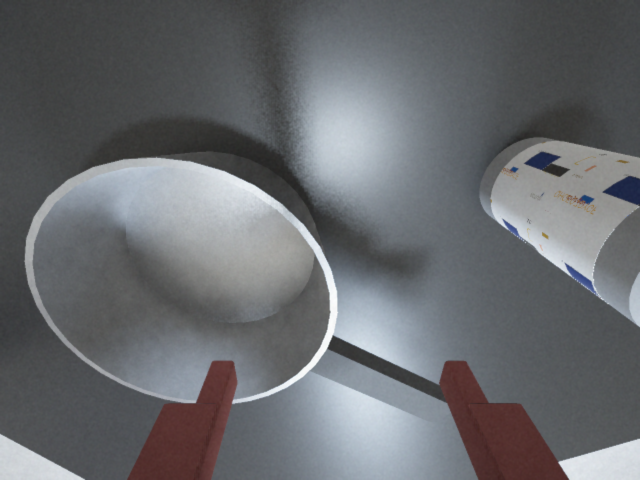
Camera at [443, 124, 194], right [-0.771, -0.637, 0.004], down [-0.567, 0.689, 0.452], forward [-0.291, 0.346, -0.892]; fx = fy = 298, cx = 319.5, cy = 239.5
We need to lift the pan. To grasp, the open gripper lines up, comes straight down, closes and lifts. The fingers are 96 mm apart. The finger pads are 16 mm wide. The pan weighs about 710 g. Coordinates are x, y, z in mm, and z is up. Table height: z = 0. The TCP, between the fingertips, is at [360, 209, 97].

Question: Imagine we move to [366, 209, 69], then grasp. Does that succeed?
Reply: No.
